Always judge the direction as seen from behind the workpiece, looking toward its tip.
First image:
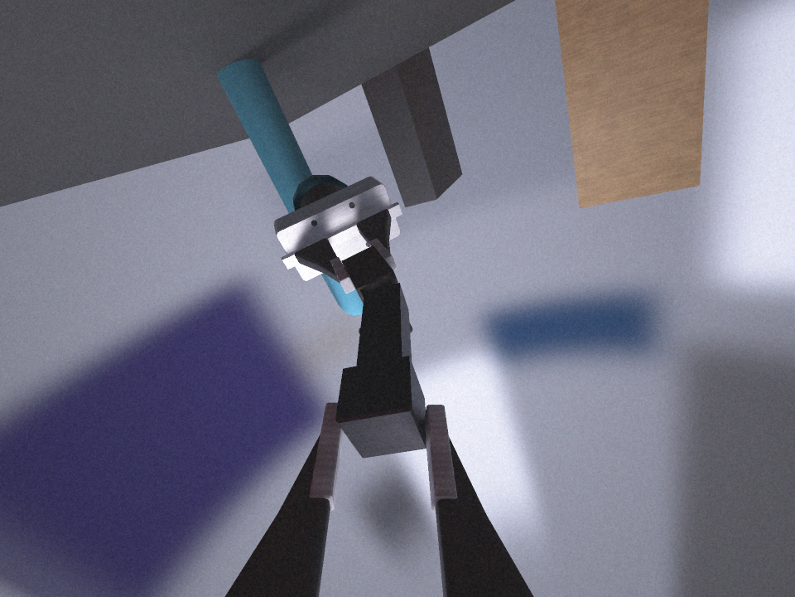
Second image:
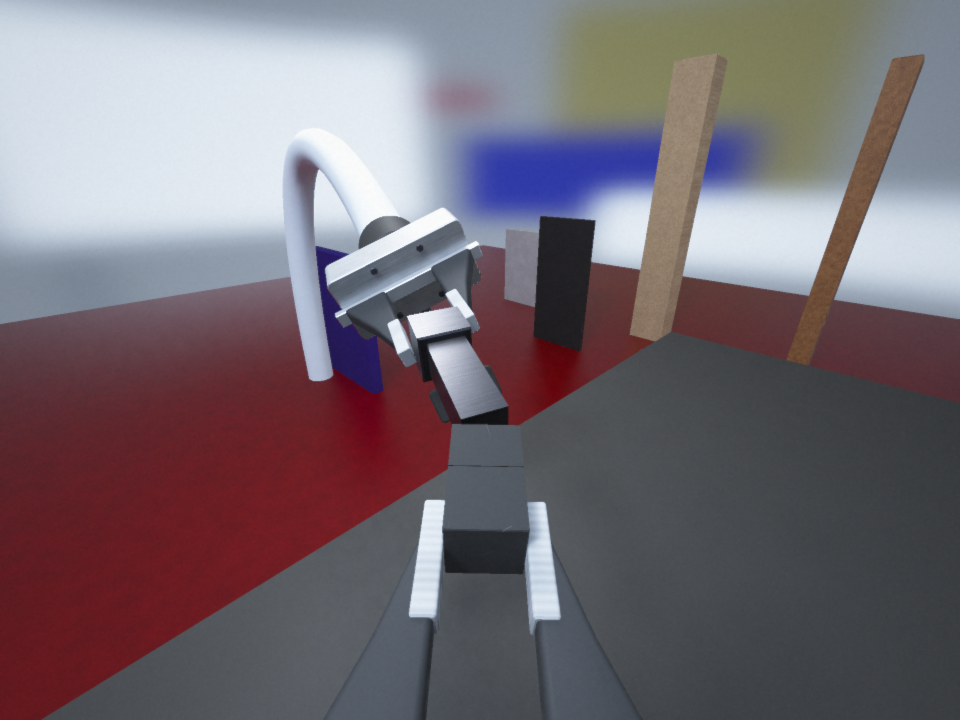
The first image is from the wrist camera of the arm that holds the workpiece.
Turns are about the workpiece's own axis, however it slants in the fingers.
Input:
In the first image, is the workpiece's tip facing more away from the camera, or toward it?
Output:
away

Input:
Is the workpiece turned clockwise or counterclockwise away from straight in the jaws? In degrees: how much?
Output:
18° counterclockwise
